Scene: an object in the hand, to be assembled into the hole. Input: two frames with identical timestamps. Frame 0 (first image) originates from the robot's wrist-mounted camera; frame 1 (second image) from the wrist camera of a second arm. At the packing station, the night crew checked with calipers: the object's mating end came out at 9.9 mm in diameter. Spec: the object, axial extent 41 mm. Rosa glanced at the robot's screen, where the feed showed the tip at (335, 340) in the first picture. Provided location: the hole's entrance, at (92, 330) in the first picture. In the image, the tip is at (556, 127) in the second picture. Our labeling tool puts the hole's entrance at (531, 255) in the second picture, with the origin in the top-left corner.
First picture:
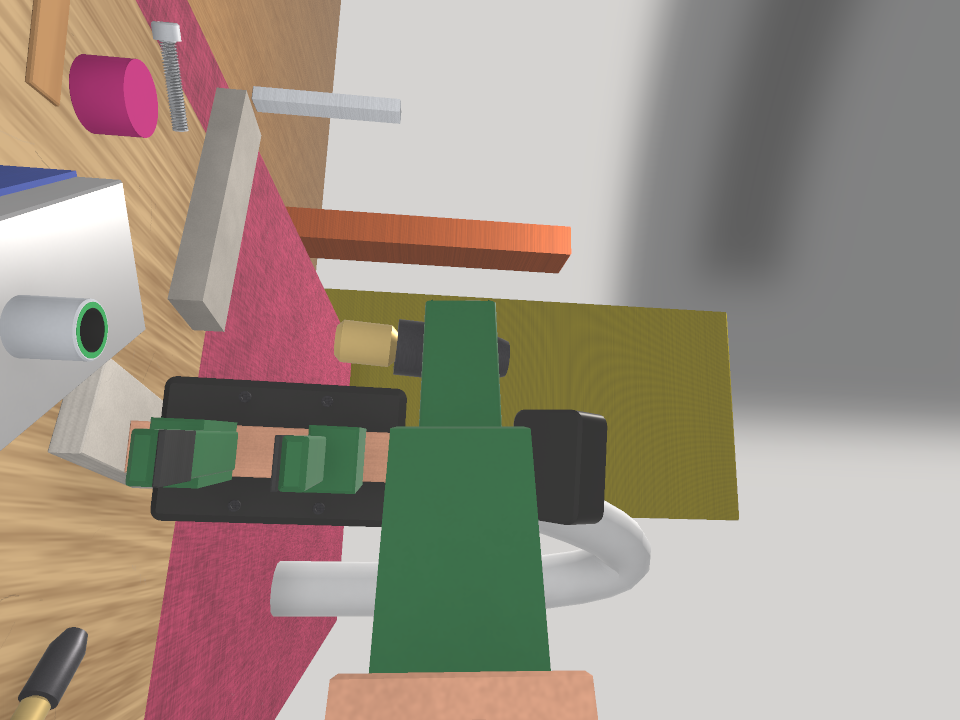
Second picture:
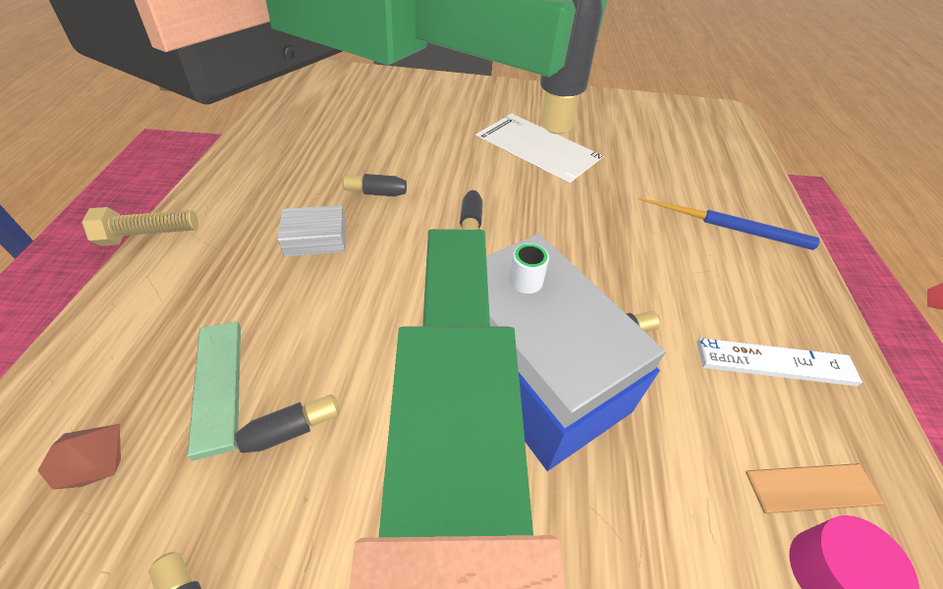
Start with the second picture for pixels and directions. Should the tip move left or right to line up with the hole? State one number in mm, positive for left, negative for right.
+0.3
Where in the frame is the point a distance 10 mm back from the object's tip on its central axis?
(561, 96)
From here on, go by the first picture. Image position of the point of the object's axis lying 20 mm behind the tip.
(421, 349)
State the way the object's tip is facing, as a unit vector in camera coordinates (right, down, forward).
[-0.98, -0.11, -0.16]
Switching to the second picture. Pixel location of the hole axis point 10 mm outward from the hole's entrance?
(534, 236)
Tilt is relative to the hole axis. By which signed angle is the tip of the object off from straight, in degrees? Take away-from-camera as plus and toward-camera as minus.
+5.1°
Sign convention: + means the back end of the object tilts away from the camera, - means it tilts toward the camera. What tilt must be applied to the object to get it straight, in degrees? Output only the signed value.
+5.1
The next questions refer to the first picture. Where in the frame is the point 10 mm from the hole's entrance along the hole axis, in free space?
(139, 332)
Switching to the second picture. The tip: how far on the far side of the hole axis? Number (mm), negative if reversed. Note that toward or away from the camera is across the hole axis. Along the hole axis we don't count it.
+0.9
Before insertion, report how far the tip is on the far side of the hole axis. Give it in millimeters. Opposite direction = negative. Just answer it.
+0.9
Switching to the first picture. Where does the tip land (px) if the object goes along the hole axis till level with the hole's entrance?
(90, 327)
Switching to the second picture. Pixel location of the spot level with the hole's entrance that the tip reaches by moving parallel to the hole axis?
(532, 253)
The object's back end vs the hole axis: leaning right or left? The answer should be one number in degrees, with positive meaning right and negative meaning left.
-1.7
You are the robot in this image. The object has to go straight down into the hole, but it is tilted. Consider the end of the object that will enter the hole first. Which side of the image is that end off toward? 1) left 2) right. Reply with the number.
2
